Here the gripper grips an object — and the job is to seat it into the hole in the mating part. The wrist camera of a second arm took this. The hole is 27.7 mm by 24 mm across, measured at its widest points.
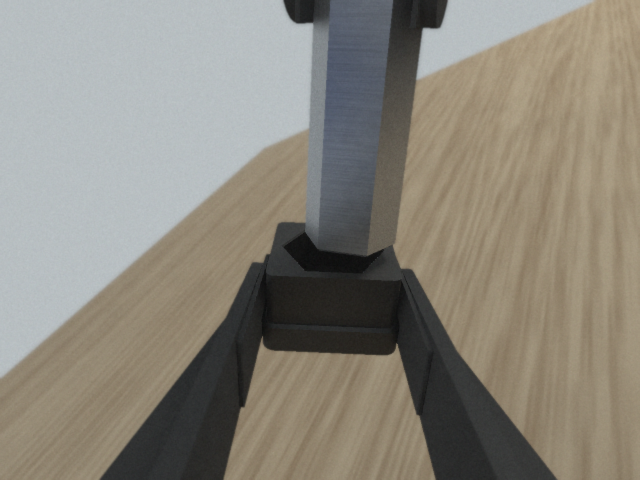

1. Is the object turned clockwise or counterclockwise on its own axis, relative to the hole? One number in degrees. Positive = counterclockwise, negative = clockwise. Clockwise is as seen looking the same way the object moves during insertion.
-12.7
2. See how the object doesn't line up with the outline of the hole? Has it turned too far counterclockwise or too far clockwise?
clockwise
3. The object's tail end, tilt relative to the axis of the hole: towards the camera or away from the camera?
Away
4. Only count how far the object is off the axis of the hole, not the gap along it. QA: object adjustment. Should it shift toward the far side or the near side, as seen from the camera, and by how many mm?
Far side, 1.0 mm
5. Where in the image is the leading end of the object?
(348, 239)
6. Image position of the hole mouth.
(333, 247)
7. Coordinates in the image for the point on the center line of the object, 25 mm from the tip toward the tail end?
(356, 145)
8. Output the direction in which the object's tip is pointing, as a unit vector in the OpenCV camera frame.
[-0.05, 0.93, 0.37]
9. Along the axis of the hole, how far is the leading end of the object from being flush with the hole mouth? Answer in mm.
3.4 mm
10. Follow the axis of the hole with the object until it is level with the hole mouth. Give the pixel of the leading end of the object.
(348, 250)
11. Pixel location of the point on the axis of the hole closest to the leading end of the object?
(333, 236)
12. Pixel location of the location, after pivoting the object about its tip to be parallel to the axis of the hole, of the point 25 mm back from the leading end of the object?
(356, 147)
